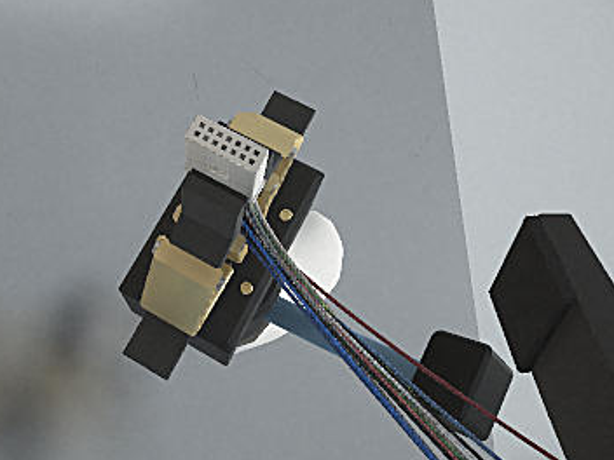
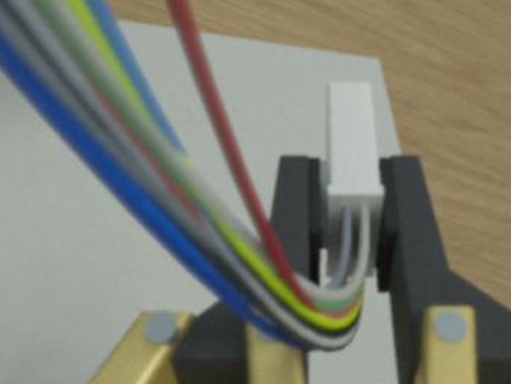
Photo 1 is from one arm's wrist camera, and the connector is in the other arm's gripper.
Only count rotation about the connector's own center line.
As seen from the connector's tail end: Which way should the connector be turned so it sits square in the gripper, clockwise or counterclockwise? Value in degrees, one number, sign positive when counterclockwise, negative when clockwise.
0
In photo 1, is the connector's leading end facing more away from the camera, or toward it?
toward
